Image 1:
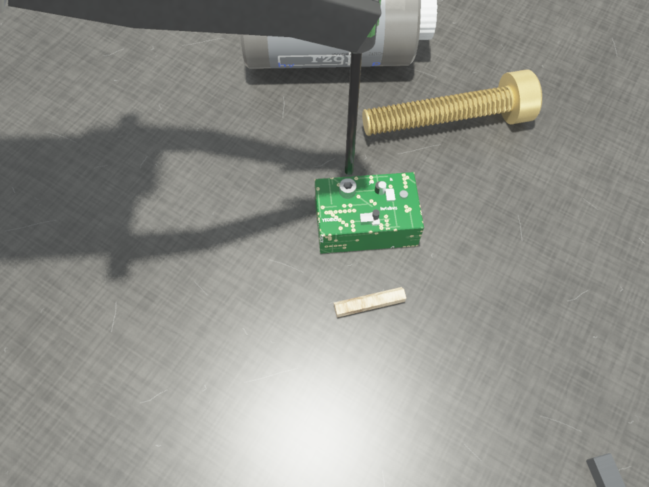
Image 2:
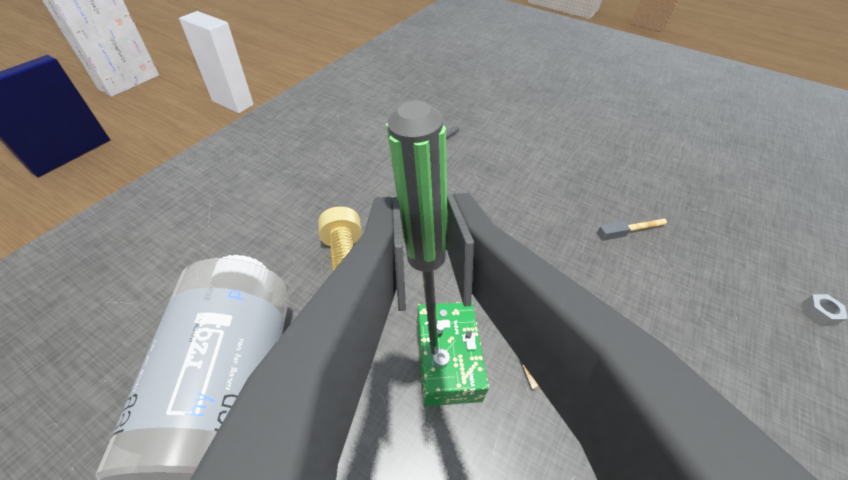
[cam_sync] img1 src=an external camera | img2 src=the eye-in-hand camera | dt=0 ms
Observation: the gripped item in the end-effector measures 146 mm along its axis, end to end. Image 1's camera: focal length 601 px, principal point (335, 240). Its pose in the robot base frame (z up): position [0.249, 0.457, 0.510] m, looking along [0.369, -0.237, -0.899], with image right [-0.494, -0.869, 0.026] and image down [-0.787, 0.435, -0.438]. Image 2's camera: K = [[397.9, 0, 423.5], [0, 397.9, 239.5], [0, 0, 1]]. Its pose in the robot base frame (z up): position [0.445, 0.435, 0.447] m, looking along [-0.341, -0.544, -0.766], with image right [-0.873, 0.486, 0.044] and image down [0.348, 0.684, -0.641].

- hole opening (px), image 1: (347, 185)
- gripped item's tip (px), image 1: (348, 172)
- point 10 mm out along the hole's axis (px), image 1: (348, 175)
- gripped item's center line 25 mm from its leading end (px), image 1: (351, 140)
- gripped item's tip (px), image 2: (434, 351)
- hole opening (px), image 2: (441, 356)
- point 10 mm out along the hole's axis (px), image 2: (442, 349)
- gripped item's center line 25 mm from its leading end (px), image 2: (432, 329)
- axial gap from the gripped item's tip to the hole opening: 6.3 mm
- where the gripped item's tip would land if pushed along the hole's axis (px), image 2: (433, 356)
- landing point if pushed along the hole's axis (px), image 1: (348, 178)
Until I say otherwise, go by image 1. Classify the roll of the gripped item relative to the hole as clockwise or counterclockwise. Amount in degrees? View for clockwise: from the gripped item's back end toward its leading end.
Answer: Hard to tell from this view: probably between 6° clockwise and 22° counterclockwise. A closer look or another angle would help.
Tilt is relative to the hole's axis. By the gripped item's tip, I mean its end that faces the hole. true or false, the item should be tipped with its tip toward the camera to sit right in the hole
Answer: false
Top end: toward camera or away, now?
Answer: away
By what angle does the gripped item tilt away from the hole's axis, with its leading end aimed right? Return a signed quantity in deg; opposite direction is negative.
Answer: 1
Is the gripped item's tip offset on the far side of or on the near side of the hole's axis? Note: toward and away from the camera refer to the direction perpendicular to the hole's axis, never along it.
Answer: far side
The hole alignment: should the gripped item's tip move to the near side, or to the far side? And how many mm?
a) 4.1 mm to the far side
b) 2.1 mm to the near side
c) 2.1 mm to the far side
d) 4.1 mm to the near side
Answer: d
